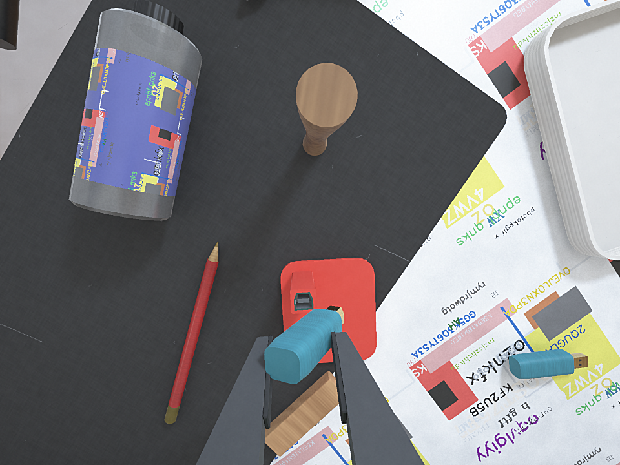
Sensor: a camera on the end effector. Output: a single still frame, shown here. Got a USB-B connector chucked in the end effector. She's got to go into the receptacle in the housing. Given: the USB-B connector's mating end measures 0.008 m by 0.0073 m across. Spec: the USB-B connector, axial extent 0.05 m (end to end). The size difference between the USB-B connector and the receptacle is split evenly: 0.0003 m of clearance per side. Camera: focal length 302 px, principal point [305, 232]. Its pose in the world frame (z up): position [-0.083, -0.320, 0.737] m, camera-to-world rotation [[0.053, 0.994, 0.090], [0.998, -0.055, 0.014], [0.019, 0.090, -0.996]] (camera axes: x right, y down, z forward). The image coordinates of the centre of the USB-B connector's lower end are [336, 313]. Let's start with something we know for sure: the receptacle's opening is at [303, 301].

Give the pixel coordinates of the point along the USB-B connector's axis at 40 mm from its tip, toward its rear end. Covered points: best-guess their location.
[295, 351]
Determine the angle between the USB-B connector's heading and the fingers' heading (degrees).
38.5°
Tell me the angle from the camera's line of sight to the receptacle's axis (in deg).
17.9°
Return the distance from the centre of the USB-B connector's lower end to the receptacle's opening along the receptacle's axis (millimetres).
20 mm
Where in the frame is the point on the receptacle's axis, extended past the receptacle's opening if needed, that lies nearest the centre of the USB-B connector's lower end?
[304, 314]
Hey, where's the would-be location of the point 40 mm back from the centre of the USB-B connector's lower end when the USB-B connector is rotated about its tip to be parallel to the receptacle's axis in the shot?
[350, 355]
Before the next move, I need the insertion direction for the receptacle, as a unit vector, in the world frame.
[0.00, 0.00, -1.00]
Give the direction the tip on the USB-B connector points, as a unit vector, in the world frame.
[0.00, 0.47, -0.88]
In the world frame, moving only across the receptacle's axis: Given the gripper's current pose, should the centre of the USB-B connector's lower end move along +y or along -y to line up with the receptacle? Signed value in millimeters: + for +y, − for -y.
-15
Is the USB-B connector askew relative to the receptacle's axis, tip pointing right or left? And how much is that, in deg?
Right, 27.6°
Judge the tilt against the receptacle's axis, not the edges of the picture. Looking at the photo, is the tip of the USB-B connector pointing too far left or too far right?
It's pointing too far right.
